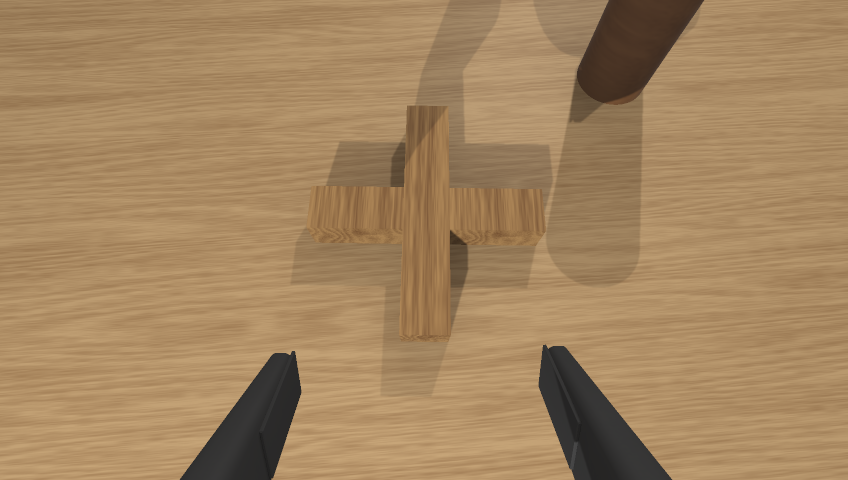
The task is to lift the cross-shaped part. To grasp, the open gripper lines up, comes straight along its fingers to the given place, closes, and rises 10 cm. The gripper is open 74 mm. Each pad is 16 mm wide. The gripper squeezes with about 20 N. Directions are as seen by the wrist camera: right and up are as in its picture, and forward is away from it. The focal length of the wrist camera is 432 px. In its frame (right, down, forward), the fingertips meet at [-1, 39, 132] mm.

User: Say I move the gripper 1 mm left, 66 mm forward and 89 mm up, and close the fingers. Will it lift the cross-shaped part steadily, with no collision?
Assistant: No

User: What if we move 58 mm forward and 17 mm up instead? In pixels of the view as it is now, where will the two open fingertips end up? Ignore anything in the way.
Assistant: [336, 293] and [505, 289]

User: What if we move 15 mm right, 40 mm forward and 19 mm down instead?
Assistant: [365, 389] and [550, 384]

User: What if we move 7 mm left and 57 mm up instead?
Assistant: [274, 183] and [516, 179]

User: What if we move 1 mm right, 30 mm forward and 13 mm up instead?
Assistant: [325, 311] and [522, 306]
